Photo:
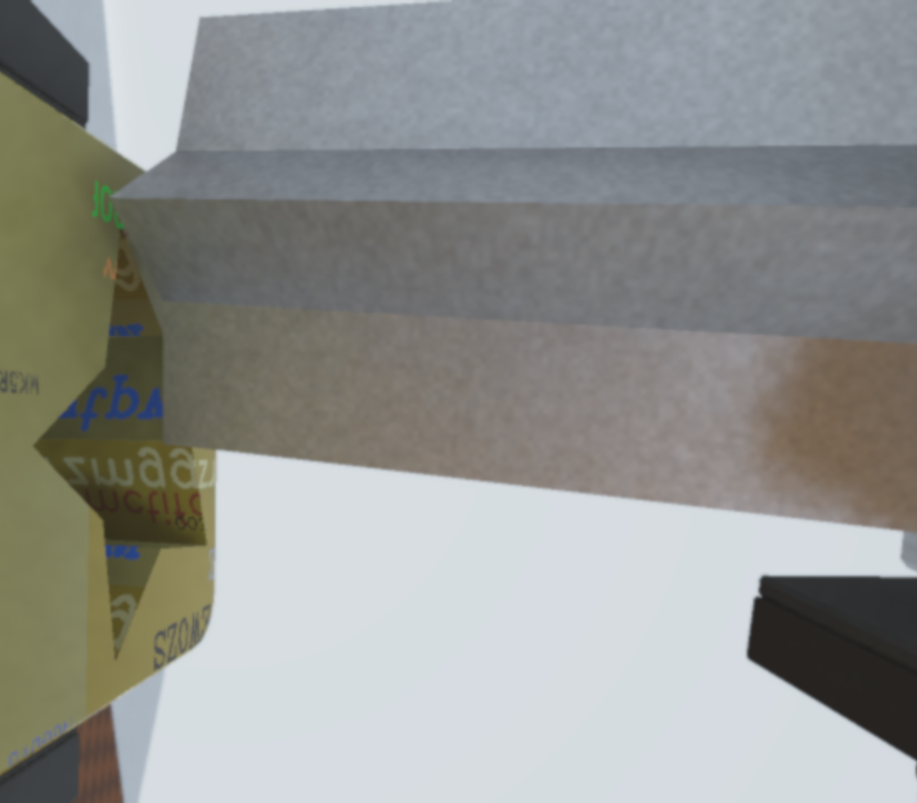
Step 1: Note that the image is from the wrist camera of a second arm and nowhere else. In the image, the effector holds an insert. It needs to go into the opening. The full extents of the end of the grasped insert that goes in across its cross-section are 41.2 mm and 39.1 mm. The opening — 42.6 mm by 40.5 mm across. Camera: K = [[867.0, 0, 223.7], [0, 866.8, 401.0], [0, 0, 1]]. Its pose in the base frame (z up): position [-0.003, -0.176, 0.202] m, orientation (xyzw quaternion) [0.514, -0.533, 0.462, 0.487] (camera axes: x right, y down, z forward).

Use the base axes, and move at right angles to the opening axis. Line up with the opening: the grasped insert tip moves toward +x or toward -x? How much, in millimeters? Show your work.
Move toward the bottom of the picture ≈ 20.5 mm, along [-1.00, -0.03, 0.03]
Move further from the camera ≈ -2.3 mm, along [0.03, -0.97, 0.24]
x: 20.5 × -1.0 + -2.3 × 0.03 = -20.6 mm
=> -x, 20.6 mm
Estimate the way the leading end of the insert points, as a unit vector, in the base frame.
[0.07, -0.25, -0.96]
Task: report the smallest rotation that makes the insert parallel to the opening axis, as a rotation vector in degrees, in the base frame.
[1, 5, -1]
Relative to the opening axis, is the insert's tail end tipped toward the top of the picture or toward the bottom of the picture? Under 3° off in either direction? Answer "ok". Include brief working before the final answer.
Leading end at (206, 243)
50 mm back along its center line: (758, 261)
If it were straight, that would be at (760, 207)
The difference has a component of 54.0 px toward the bottom of the picture
At about 11.99 px/mm, that's 54.0 / 11.99 = 4.5 mm
Its tail end leans asin(4.5 / 50) = 5° that way, so its leading end points toward the top of the picture
=> Down
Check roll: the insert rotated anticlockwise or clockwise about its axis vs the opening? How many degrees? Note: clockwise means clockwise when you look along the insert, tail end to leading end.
Anticlockwise, 2°
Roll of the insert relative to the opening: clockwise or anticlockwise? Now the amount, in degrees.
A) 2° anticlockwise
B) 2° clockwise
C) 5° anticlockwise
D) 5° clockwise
A
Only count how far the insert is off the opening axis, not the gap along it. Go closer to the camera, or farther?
Closer.
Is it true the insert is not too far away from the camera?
No
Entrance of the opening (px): (147, 442)
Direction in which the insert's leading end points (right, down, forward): [-0.94, -0.09, 0.34]
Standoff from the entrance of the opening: 6.3 mm
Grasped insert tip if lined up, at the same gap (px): (203, 443)
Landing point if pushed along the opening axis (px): (151, 247)
